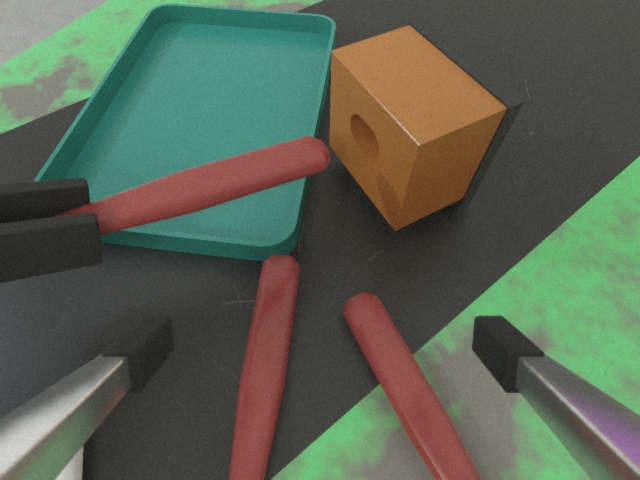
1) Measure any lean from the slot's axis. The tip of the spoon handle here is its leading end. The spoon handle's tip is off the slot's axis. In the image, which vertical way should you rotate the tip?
Up

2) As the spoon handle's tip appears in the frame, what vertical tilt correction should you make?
Tip tilted up

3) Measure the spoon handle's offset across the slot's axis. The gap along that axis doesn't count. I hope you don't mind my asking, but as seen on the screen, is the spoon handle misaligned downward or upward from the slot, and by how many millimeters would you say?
Upward, 1.2 mm

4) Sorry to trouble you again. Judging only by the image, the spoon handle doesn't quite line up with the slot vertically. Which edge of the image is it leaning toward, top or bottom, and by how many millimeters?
Top, 1.2 mm

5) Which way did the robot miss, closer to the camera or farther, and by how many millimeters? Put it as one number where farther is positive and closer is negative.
-5.5 mm

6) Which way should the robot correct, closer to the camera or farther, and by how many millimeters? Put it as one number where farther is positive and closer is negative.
+5.5 mm

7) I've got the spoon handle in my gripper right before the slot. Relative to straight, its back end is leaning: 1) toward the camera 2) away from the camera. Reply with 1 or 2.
1

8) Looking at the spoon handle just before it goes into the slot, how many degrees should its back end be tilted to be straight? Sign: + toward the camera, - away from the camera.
-5°

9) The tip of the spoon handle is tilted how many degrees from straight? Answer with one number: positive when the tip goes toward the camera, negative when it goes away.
-5°
